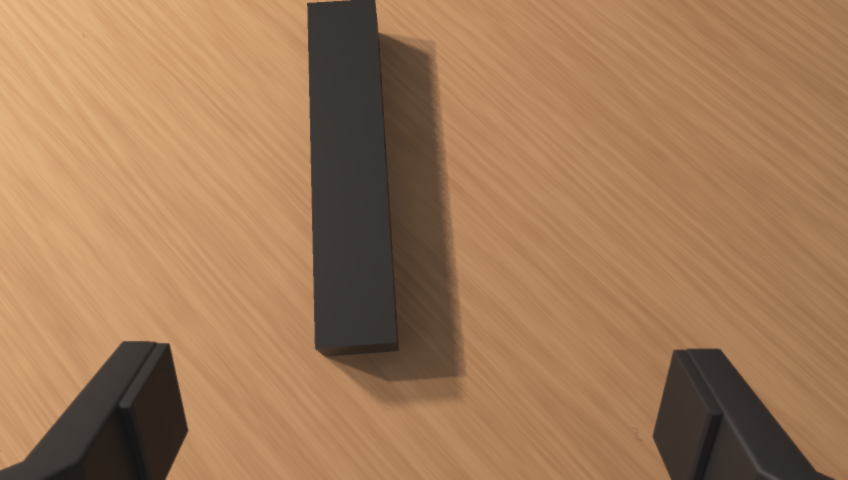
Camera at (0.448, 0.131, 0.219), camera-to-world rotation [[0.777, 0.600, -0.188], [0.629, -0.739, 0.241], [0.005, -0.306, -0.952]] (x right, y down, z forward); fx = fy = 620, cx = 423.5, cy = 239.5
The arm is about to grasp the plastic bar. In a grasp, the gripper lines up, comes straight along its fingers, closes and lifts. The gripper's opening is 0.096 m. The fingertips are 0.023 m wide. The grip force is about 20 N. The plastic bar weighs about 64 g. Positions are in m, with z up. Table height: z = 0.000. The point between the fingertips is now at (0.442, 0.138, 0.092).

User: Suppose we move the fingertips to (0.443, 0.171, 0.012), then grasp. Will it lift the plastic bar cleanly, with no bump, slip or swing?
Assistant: No

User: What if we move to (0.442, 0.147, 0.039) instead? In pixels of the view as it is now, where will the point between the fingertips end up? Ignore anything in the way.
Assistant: (441, 379)

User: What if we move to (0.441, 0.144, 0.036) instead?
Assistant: (431, 387)

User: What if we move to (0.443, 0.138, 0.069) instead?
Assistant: (424, 400)

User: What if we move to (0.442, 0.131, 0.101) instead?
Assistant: (396, 417)

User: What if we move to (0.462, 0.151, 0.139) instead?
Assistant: (608, 380)

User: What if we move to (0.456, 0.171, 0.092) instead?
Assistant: (574, 308)
